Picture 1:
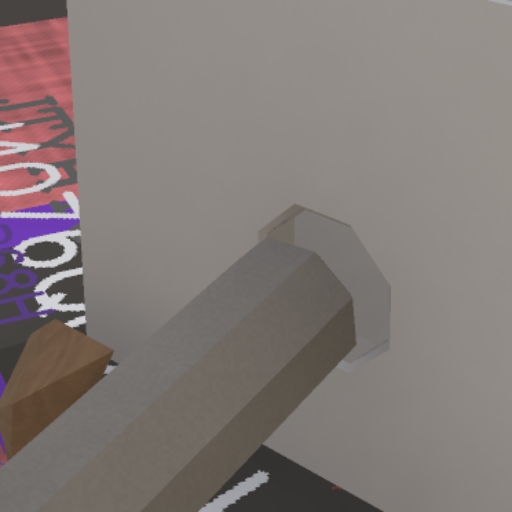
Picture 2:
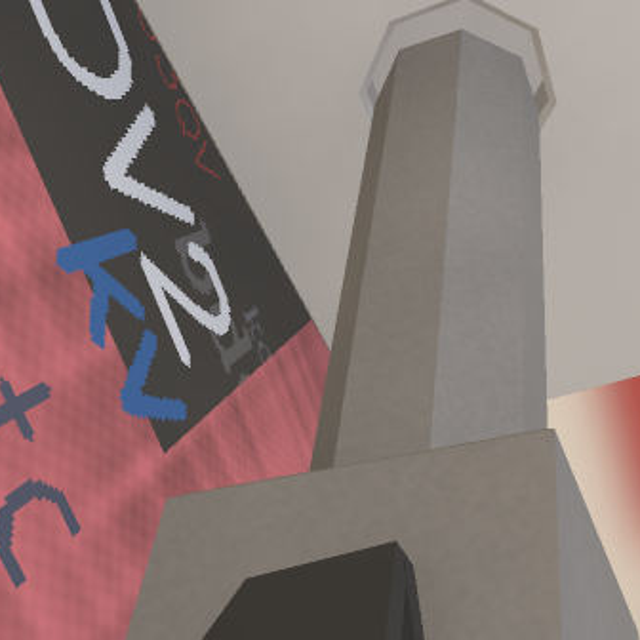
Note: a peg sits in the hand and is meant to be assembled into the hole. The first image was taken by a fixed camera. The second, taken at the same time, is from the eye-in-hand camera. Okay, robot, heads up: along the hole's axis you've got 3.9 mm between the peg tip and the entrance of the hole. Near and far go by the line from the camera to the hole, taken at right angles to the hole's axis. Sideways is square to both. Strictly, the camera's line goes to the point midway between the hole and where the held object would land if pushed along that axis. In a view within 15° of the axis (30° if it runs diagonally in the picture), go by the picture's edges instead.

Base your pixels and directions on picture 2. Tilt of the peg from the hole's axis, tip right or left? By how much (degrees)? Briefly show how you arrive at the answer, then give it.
Tip at x=457, y=104
50 mm back along its center line: x=436, y=381
If it were straight, that would be at x=477, y=333
The difference has a component of 46.6 px left
At about 10.32 px/mm, that's 46.6 / 10.32 = 4.5 mm
Its rear end leans asin(4.5 / 50) = 5° that way, so its tip points right
=> 5° right
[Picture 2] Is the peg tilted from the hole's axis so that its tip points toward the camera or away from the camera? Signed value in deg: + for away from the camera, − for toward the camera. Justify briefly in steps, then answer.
If it were straight, the peg would be seen about 24° from end-on
It's seen about 31° from end-on
Its rear end leans 31 - 24 = 7° away from the camera, so its tip points toward the camera
=> -7
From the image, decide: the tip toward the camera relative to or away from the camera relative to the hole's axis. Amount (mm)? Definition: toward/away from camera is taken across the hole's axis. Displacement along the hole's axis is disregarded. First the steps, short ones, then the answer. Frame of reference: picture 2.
Picture 2: tip at x=457, y=104, hole at x=458, y=98
Picture 1: tip at x=300, y=296, hole at x=321, y=288
Let g be the gap along the axis, d the offset away from picture 2's camera, and s the offset to the right in picture 2
s ≈ -0.2 mm
In picture 2 it looks 0.7 mm out along the axis: 0.4 g + 0.92 d = 0.7
In picture 1 it looks 3.3 mm out along the axis: 0.74 g - 0.36 d - 0.57 s = 3.3
Solving: g = 3.9 mm, d = -0.9 mm
=> 0.9 mm toward
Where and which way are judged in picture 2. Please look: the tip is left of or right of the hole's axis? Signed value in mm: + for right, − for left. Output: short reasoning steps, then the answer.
Tip at x=457, y=104, hole at x=458, y=98
Gap along the axis ≈ 3.9 mm
Pushed straight in, it lands at x=456, y=92
Its miss has a component of 1.5 px left
Scale that way ≈ 7.28 px/mm
Offset = 1.5 / 7.28 = 0.2 mm
=> -0.2
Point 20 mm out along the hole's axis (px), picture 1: x=234, y=343
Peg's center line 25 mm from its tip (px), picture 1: x=201, y=391
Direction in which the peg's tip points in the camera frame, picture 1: [0.63, -0.38, 0.68]
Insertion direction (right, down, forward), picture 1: [0.70, -0.26, 0.66]
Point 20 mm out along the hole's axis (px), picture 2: x=464, y=168
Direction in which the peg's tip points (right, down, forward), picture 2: [0.06, -0.78, 0.62]
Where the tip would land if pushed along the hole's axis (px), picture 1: x=316, y=286
